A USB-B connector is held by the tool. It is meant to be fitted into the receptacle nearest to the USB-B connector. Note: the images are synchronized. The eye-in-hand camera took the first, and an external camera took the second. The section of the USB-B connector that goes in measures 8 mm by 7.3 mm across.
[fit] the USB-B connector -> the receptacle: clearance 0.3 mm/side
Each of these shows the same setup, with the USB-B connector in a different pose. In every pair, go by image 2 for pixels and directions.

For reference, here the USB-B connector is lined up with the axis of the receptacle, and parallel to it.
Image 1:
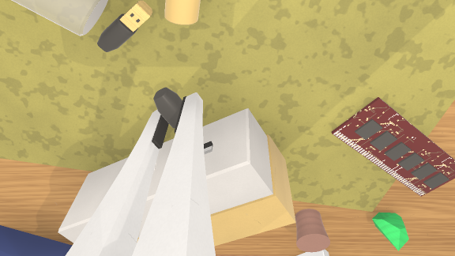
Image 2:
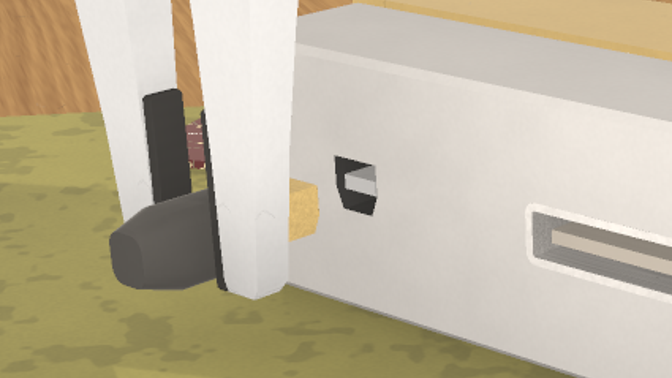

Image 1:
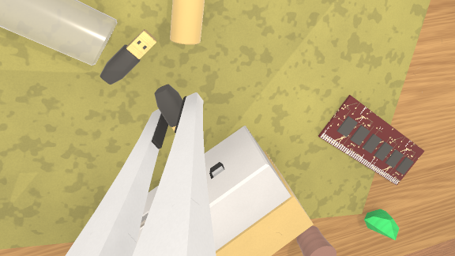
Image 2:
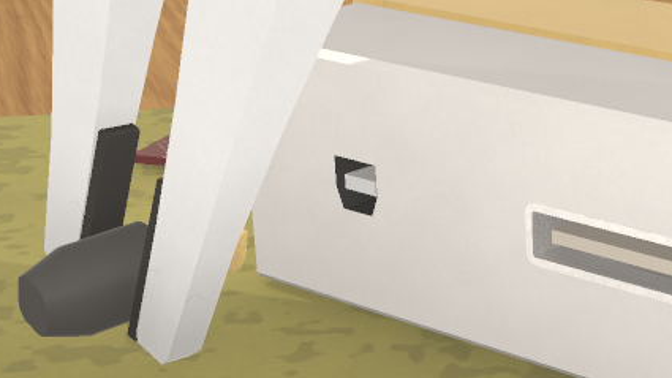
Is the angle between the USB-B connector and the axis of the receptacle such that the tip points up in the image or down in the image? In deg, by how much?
1° up
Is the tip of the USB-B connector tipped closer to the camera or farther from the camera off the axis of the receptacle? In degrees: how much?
7° closer
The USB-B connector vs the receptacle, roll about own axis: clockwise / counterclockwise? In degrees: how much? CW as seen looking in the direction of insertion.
20° clockwise
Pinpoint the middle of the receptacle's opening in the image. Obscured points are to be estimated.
[356, 186]
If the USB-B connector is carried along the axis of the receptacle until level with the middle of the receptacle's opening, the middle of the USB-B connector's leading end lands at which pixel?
[357, 195]
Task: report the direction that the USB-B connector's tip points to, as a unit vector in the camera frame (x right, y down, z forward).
[0.72, -0.35, 0.60]
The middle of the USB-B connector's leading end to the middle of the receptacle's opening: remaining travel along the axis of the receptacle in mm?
23.7 mm

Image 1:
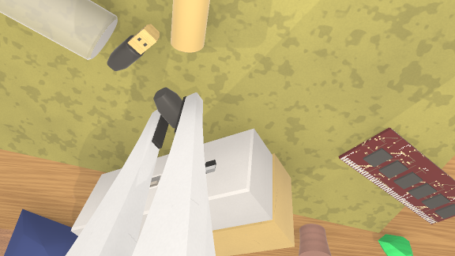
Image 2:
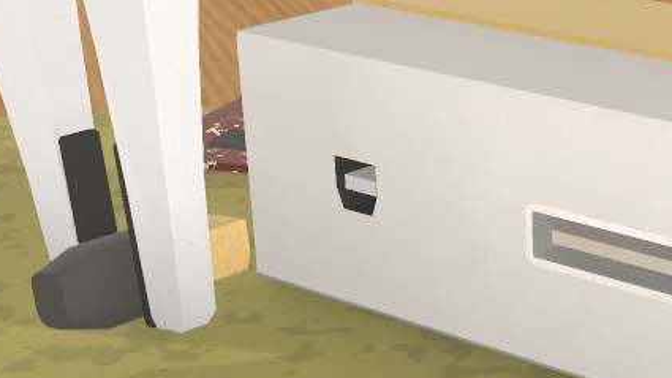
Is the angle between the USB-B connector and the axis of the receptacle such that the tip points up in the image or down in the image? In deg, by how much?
0°
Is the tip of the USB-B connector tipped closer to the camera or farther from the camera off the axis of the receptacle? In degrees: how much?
0°
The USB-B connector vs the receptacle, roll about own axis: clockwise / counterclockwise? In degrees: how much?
6° counterclockwise
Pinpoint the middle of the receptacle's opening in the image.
[356, 186]
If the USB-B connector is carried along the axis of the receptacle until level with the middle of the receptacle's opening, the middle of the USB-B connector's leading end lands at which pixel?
[342, 205]
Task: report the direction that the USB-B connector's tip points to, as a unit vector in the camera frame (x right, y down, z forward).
[0.64, -0.32, 0.70]
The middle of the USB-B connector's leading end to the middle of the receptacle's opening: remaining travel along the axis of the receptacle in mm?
20.9 mm
